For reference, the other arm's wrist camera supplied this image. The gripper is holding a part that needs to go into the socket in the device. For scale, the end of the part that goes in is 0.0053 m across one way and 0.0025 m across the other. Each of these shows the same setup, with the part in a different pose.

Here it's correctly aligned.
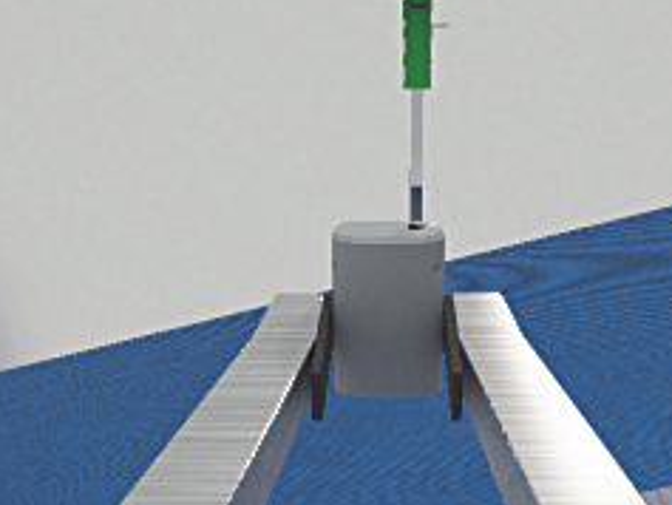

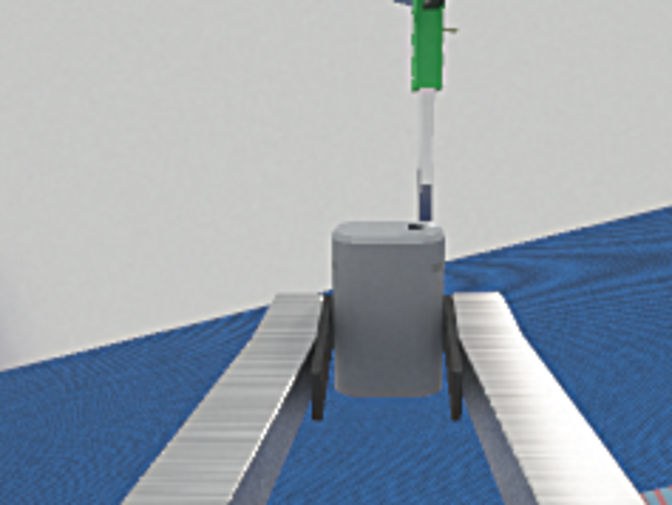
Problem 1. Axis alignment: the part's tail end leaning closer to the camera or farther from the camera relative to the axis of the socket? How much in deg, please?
11 degrees farther
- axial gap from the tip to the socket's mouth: 1.4 mm

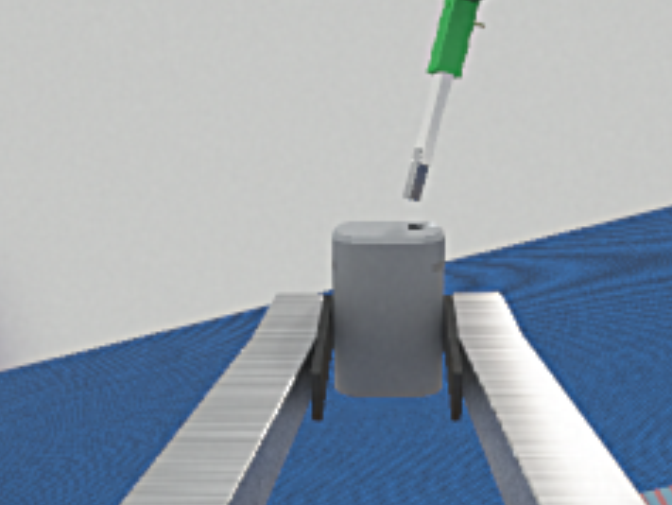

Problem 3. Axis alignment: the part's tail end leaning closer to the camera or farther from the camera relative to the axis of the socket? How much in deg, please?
12 degrees farther
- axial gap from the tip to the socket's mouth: 4.6 mm
